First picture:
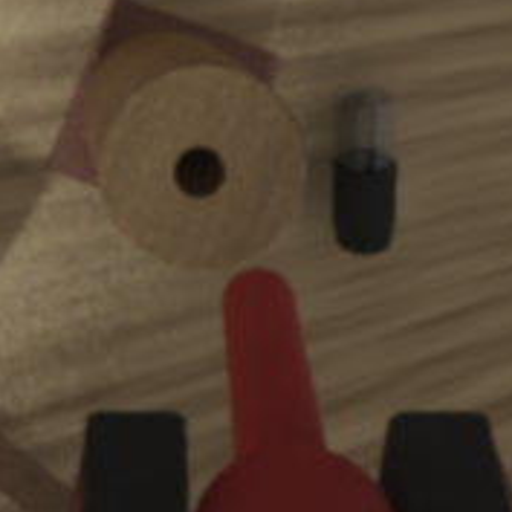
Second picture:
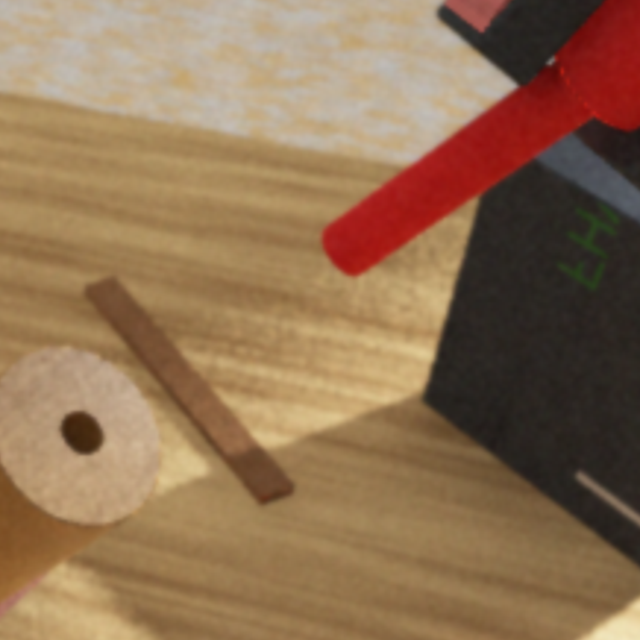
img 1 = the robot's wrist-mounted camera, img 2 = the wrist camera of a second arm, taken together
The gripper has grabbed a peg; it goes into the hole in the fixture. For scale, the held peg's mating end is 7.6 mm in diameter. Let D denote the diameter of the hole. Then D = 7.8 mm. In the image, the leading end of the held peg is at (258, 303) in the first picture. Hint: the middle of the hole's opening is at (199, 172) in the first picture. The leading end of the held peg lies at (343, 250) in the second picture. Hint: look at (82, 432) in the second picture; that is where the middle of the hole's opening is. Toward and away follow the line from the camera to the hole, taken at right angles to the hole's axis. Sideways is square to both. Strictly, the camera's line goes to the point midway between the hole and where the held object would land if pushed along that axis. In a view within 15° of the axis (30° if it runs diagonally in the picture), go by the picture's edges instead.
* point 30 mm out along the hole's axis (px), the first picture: (231, 219)
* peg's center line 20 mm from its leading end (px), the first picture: (273, 409)
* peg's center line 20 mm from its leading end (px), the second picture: (467, 162)
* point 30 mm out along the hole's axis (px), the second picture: (177, 356)
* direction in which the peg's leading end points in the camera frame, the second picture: [-0.55, 0.40, 0.73]
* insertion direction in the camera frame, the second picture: [-0.41, 0.35, 0.84]
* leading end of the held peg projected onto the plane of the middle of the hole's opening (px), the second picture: (97, 442)
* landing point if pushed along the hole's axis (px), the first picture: (180, 172)

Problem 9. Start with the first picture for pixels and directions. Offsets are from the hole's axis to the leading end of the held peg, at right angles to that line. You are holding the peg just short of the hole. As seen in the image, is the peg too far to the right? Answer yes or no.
No

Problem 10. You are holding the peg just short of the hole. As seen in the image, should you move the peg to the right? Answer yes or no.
Yes

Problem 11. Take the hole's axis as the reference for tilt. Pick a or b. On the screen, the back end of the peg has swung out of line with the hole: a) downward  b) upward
a

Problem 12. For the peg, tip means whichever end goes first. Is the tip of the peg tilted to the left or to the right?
The tip is tilted to the right.

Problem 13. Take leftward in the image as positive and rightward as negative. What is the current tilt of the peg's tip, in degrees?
-7°
